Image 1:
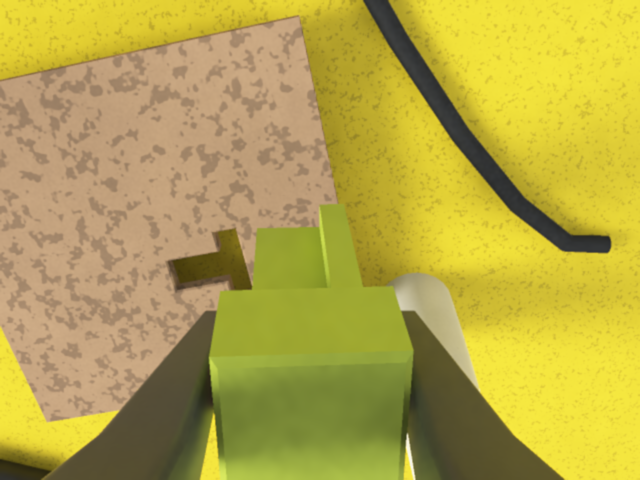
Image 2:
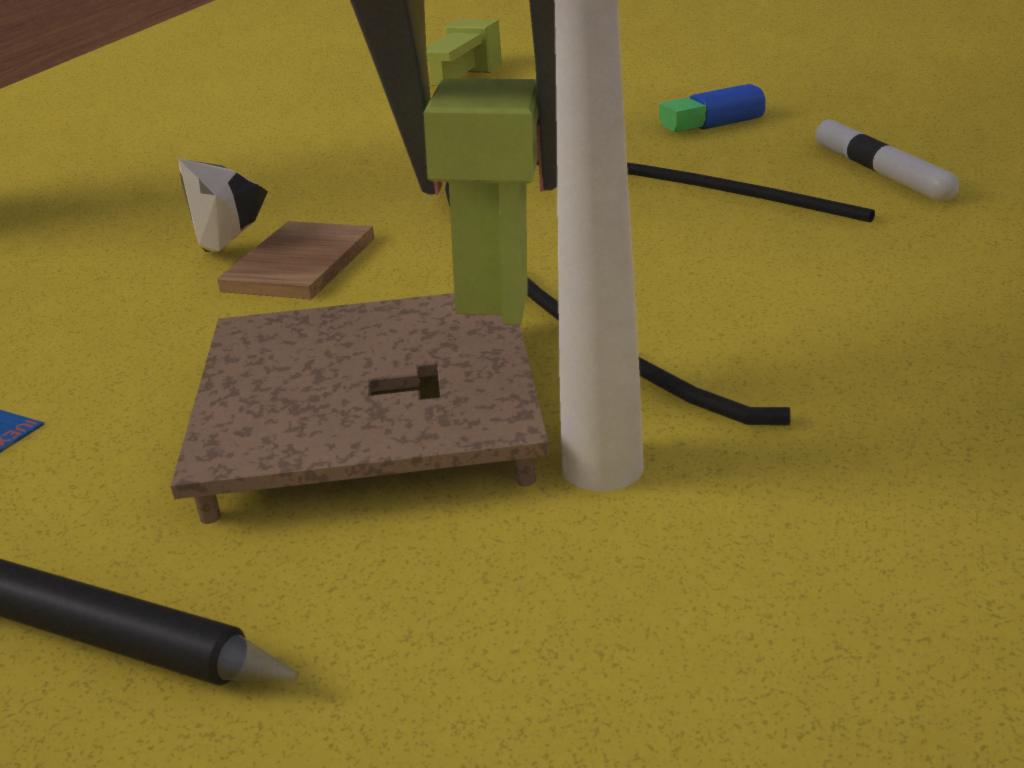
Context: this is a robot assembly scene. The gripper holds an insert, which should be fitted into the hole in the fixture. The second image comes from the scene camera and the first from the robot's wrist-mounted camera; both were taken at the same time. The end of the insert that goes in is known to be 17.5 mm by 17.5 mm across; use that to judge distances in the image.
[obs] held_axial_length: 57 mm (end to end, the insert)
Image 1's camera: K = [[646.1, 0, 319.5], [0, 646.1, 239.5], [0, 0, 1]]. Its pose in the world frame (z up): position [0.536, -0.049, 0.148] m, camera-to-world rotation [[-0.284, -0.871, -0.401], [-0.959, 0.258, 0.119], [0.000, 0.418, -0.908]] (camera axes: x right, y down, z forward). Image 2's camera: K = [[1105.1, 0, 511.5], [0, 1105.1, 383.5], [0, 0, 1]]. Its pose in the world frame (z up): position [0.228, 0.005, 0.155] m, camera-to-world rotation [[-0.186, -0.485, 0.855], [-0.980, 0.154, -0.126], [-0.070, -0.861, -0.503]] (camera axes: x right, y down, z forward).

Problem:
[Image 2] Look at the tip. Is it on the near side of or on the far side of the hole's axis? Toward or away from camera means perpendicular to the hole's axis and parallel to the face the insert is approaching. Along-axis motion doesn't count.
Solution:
Far side
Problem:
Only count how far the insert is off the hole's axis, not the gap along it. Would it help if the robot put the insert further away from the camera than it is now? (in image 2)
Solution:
No
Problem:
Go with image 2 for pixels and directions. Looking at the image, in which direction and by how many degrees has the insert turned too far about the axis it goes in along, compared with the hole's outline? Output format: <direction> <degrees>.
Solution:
clockwise 12
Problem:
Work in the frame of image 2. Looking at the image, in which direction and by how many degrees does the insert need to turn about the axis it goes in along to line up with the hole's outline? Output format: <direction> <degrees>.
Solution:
counterclockwise 12
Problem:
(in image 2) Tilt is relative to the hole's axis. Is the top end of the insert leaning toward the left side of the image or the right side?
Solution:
Right side
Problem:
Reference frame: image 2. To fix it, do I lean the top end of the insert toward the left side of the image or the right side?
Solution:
Left side
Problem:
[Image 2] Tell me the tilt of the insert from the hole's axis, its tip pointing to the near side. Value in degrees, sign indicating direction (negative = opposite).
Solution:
-1
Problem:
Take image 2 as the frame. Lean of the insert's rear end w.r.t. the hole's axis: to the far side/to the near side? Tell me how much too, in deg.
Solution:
1° to the near side
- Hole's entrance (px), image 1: x=208, y=269
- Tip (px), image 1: x=300, y=243
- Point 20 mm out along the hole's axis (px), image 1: x=193, y=314
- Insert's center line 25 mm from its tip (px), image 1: x=304, y=307
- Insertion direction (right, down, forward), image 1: [0.00, -0.42, 0.91]
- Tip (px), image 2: x=490, y=308
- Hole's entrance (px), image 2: x=404, y=383
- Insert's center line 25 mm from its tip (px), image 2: x=488, y=219
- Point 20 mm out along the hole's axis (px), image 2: x=394, y=313
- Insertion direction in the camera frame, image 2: [0.07, 0.86, 0.50]
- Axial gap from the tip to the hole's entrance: 14.2 mm
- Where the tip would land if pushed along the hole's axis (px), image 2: x=495, y=356
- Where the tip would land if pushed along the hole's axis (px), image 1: x=302, y=216
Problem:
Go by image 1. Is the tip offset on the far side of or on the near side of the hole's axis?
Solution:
Near side
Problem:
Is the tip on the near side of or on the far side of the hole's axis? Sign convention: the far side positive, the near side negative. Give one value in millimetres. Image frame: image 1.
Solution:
-18.2
